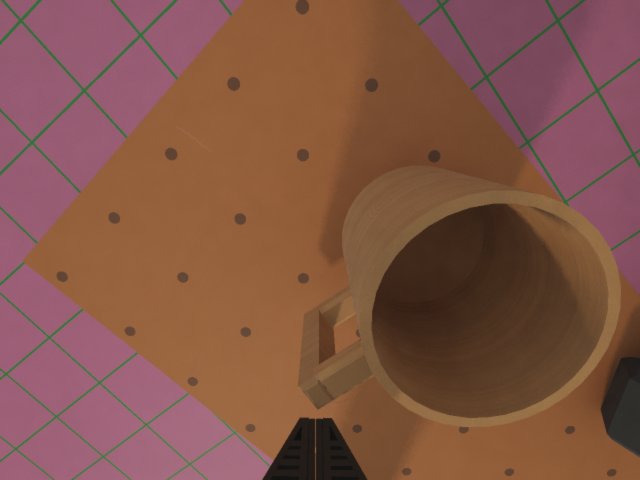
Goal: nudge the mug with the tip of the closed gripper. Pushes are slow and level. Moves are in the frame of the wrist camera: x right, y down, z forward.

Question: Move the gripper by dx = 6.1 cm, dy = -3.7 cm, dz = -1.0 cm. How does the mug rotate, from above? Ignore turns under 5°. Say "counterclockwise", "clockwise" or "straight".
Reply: counterclockwise

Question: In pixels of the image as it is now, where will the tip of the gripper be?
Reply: (503, 335)

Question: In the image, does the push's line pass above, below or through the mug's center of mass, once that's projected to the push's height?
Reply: Below it
